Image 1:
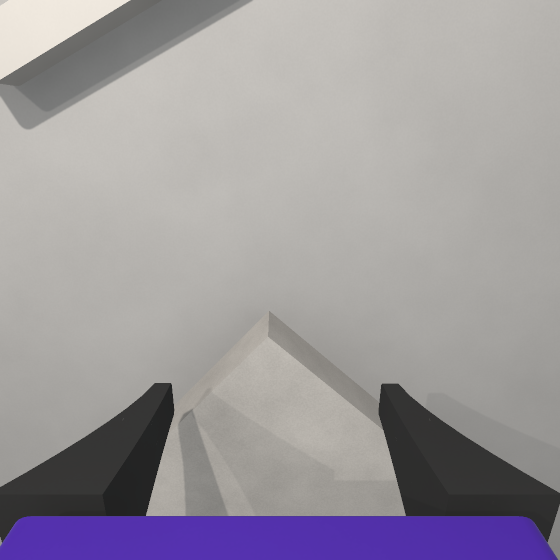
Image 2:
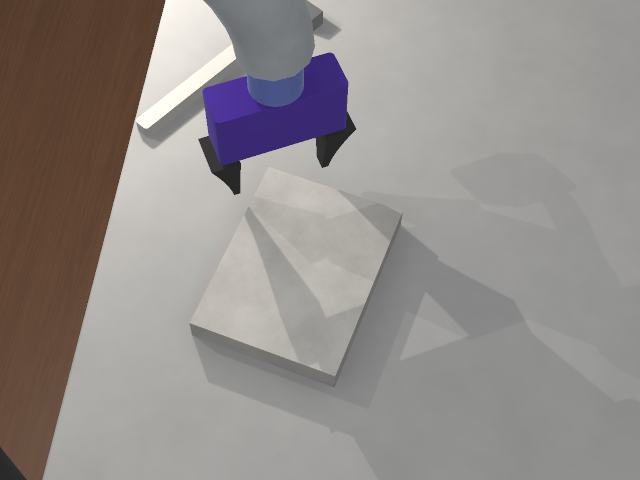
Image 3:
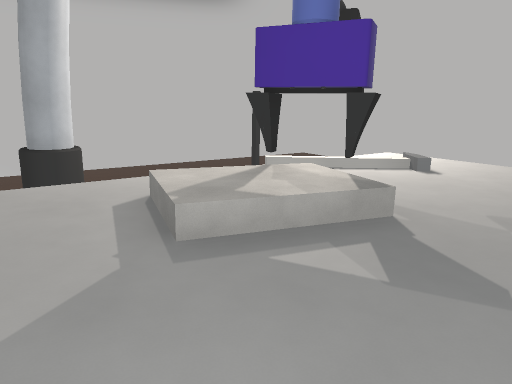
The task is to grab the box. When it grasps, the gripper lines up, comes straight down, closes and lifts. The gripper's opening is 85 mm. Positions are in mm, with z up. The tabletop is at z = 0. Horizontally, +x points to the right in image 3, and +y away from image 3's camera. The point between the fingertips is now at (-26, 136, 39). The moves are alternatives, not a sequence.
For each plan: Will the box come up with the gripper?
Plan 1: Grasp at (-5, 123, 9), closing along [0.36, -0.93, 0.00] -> No.
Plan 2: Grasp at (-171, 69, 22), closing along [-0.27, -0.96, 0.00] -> No.
